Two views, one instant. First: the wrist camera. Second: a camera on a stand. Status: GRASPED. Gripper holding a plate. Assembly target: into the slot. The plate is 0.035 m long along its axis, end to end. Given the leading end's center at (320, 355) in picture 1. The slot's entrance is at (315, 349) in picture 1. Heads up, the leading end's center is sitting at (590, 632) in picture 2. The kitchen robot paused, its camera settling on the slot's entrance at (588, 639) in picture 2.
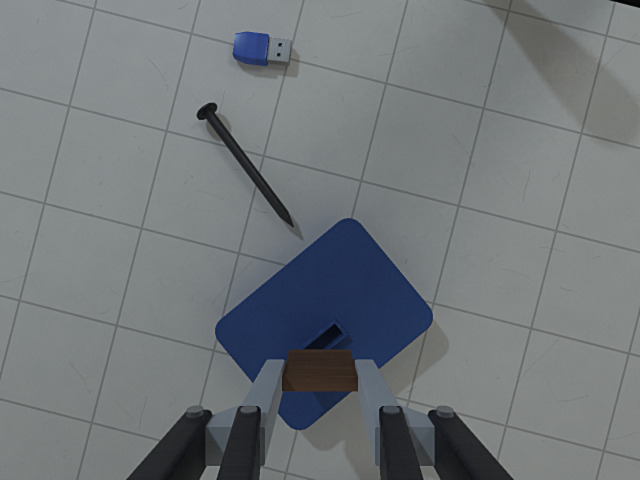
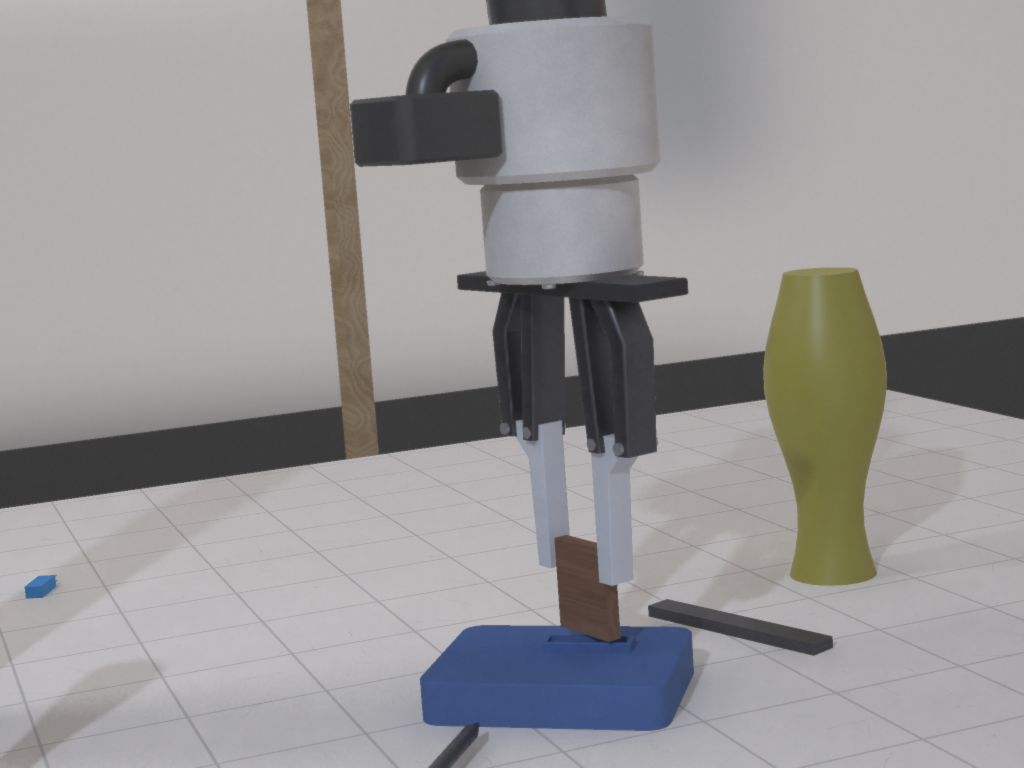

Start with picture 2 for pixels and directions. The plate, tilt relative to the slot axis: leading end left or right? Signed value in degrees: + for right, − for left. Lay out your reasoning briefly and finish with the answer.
Leading end at (590, 632)
30 mm back along its center line: (585, 556)
If it were straight, that would be at (585, 556)
The difference has a component of 0.1 px left
At about 2.64 px/mm, that's 0.1 / 2.64 = 0.0 mm
Its rear end leans asin(0.0 / 30) = 0° that way
=> 0
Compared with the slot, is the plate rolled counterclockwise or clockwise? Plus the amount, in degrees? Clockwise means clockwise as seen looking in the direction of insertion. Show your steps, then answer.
Across its leading end, its midline runs from (584, 634) to (596, 630)
Matched to the slot, that would run from (588, 634) to (591, 630)
So it's rolled about 40° clockwise
=> clockwise, 40°
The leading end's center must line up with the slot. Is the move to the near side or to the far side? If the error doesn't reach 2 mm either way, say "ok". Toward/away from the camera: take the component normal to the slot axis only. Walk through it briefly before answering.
Picture 2: leading end at (590, 632), slot at (588, 639)
Picture 1: leading end at (320, 355), slot at (315, 349)
Let g be the gap along the axis, d the offset away from picture 2's camera, and s the offset to the right in picture 2
s ≈ 0.7 mm
In picture 2 it looks 2.4 mm out along the axis: 0.95 g + 0.3 d = 2.4
In picture 1 it looks 2.5 mm across the axis (right is positive): 0.83 d - 0.56 s = 2.5
Solving: g = 1.4 mm, d = 3.5 mm
=> near side
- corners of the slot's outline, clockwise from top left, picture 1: (286, 363), (334, 323), (344, 334), (295, 374)
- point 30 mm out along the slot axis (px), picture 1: (314, 370)
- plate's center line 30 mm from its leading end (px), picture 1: (320, 378)
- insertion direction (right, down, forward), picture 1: [0.00, 0.00, 1.00]
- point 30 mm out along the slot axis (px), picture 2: (583, 562)
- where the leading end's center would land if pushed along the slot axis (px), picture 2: (590, 636)
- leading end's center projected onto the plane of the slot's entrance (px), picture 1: (320, 354)
